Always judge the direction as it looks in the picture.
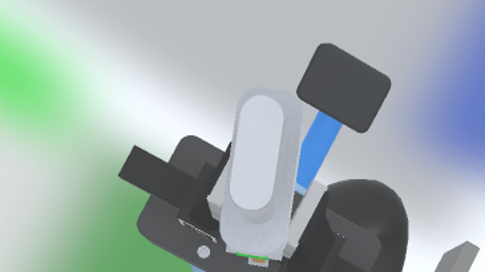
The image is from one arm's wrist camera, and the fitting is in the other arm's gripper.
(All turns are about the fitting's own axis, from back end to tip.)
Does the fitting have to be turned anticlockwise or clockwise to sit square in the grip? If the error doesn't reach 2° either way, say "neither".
Clockwise
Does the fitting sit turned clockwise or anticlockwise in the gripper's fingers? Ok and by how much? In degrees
19.3° anticlockwise
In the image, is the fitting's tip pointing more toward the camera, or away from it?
Toward
